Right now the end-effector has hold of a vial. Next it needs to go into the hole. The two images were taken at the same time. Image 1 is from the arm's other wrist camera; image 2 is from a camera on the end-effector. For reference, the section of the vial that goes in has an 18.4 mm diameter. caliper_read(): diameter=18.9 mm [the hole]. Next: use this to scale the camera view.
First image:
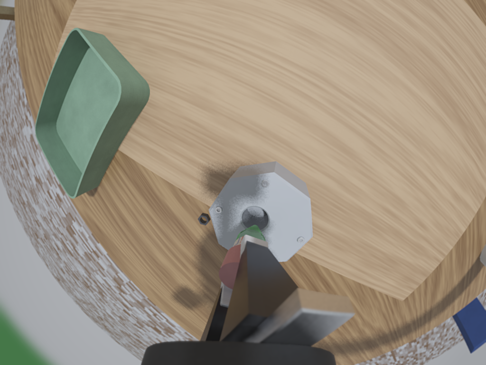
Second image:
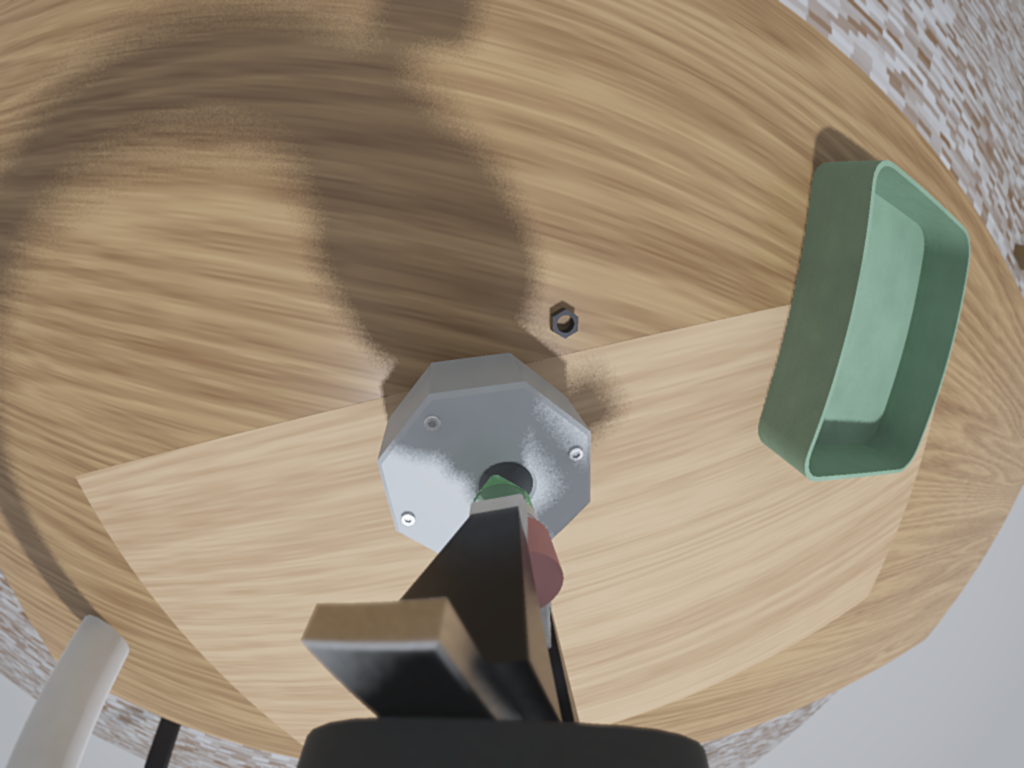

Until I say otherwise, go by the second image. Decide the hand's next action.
Move the vial 3.1 mm right and 4.5 mm to the far side. Then guide it straight in.
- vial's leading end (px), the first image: x=255, y=227
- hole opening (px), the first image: x=254, y=219
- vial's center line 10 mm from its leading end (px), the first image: x=252, y=235
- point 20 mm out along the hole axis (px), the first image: x=250, y=235
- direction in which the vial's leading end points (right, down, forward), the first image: [0.20, -0.34, 0.92]
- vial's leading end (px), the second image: x=495, y=480
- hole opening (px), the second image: x=506, y=487
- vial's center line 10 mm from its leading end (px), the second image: x=499, y=497
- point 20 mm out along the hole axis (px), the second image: x=515, y=523
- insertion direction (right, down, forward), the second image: [-0.15, -0.34, 0.93]
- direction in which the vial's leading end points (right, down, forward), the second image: [-0.14, -0.32, 0.94]
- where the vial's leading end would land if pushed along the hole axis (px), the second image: x=495, y=478
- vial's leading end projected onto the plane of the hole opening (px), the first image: x=255, y=226
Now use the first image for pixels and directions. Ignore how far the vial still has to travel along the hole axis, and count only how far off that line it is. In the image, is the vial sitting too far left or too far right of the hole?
Right
